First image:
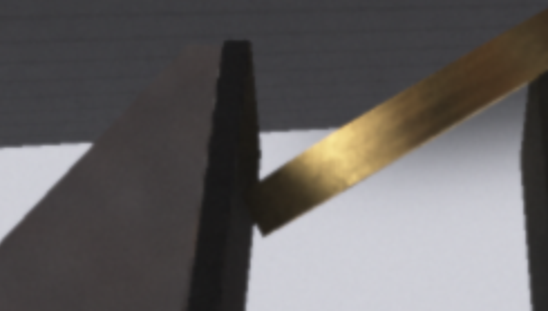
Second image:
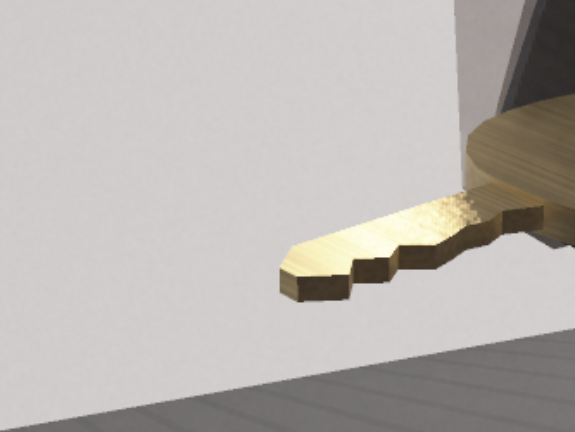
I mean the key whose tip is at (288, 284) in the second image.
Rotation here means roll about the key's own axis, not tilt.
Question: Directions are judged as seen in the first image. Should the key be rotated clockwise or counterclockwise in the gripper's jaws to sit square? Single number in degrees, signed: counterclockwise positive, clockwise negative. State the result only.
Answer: -31

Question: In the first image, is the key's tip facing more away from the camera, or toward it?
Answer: away
